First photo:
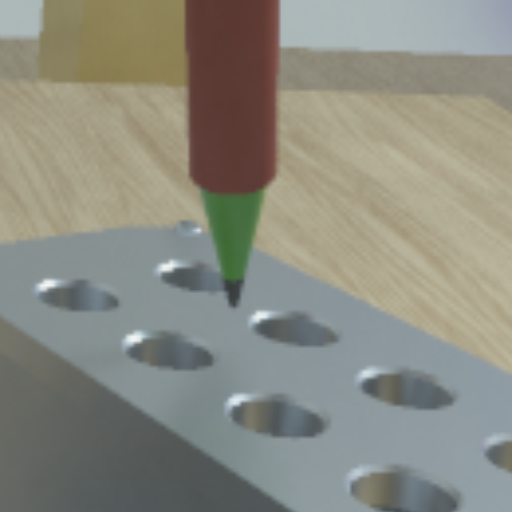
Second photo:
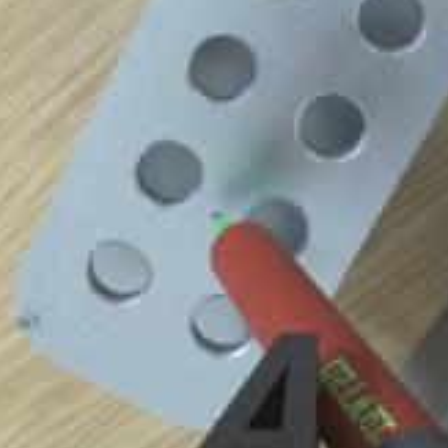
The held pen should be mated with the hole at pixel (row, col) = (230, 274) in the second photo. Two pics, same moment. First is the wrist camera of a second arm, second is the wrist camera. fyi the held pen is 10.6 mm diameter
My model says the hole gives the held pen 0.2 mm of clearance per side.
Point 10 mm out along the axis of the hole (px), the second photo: [271, 250]
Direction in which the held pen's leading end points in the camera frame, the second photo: [-0.32, -0.19, 0.93]
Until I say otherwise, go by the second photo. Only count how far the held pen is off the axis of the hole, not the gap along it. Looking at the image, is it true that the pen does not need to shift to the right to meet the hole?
No
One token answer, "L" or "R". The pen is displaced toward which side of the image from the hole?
L
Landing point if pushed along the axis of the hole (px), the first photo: [229, 335]
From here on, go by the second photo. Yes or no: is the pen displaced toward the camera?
Yes
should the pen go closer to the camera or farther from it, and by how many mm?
farther from the camera, 1.3 mm
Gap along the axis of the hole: 4.2 mm
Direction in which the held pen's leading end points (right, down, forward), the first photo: [0.10, 0.81, 0.57]
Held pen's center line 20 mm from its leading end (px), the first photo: [232, 175]
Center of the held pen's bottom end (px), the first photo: [233, 305]
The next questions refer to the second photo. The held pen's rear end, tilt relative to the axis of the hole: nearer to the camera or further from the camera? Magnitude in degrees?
5.2° nearer
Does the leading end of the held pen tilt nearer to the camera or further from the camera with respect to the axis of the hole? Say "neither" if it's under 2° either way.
Further
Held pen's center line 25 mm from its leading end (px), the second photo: [251, 265]
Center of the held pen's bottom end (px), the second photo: [215, 215]
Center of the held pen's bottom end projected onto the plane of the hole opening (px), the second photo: [218, 207]
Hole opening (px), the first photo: [170, 350]
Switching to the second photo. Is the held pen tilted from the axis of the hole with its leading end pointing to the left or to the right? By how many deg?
17.6° left
